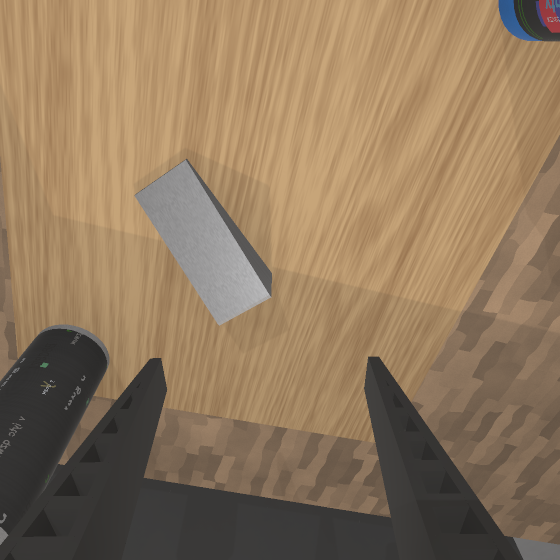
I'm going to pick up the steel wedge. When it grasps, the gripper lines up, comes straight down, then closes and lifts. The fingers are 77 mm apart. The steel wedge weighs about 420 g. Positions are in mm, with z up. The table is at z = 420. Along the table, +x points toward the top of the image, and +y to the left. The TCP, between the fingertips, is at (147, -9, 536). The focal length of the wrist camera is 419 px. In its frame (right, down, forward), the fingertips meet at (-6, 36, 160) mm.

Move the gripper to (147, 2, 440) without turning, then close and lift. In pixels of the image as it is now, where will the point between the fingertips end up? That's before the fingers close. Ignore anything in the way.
(251, 259)

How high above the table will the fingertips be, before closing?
20 mm

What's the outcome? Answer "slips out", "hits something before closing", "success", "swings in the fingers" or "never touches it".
slips out
